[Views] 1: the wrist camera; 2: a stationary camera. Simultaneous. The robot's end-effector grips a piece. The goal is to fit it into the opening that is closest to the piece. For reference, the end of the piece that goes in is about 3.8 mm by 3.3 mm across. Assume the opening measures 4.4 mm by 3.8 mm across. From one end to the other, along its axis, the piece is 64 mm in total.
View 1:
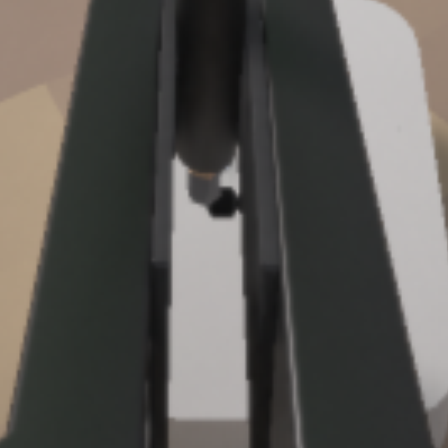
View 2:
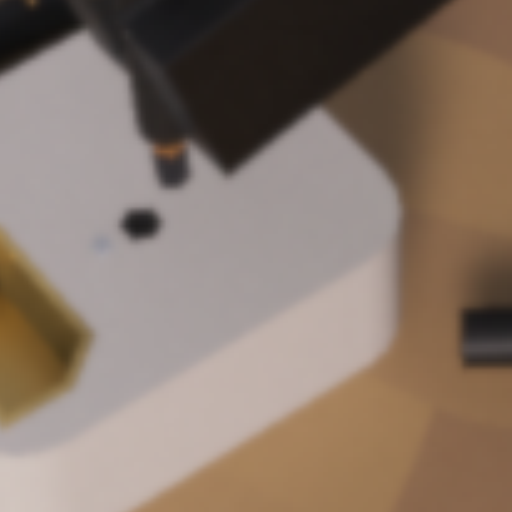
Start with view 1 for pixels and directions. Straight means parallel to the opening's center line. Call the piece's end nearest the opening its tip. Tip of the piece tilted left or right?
Left
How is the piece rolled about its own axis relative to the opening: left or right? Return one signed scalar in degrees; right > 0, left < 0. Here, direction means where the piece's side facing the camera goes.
-17
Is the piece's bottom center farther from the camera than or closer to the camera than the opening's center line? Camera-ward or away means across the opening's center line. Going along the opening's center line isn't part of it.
Closer
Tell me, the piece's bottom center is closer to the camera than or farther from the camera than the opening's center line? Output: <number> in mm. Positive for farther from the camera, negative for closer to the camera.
-2.9
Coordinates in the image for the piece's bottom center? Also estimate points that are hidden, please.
(203, 192)
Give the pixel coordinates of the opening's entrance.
(222, 202)
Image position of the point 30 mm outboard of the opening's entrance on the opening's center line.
(217, 38)
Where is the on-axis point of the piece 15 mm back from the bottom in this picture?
(207, 108)
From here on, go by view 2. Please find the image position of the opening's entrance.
(141, 224)
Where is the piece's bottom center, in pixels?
(173, 176)
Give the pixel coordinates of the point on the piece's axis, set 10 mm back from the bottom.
(163, 110)
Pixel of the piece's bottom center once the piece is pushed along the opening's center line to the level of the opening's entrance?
(176, 222)
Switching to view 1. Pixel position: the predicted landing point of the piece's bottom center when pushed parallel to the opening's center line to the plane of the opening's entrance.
(205, 227)
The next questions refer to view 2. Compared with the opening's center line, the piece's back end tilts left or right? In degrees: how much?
3° left
